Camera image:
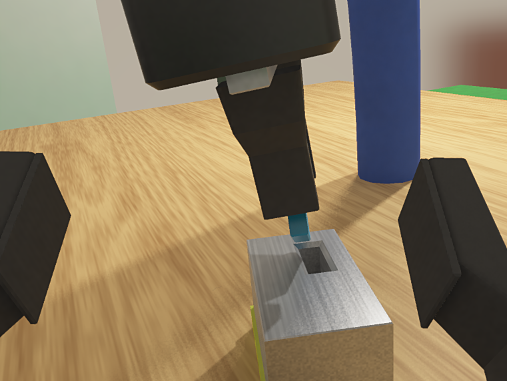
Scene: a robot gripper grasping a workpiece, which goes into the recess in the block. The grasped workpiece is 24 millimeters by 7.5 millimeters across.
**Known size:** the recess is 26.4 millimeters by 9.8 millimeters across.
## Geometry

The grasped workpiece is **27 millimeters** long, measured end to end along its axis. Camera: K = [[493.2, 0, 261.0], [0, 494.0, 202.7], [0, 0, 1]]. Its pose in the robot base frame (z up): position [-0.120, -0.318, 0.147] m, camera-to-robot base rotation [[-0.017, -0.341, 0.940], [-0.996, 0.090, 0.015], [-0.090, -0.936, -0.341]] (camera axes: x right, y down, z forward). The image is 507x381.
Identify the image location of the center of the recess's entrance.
[314, 256]
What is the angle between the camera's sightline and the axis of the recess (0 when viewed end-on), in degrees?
63.5°
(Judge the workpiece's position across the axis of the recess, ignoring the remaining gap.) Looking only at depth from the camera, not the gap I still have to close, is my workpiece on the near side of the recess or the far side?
It's on the near side.
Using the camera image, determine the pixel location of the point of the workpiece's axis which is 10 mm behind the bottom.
[297, 215]
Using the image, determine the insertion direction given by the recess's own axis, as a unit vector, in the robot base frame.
[0.00, 0.00, -1.00]
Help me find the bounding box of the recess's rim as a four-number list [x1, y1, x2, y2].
[297, 242, 332, 271]
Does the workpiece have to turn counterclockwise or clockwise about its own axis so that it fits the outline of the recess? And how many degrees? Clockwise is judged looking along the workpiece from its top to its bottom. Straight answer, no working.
Counterclockwise, 10.0°
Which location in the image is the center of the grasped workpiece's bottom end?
[301, 239]
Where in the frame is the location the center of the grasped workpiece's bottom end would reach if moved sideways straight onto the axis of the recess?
[313, 236]
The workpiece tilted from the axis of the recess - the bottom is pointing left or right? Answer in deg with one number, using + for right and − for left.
4.5
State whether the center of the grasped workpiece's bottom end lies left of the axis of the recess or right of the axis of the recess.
Left
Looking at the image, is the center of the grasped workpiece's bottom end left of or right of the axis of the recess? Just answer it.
Left
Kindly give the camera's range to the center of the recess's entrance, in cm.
21.6 cm
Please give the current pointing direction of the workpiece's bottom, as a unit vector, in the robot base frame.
[-0.52, -0.04, -0.85]
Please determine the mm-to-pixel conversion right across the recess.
2.3
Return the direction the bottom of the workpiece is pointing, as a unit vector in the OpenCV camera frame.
[0.12, 0.97, -0.20]
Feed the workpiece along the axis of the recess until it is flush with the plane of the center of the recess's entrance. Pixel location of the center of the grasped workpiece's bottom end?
[302, 258]
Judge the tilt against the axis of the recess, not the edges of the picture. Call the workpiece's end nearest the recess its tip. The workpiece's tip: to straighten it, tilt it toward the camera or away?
Away, by 31.1°.
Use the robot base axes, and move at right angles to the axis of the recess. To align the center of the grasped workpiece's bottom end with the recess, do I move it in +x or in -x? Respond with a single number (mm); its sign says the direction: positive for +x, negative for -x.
1.4
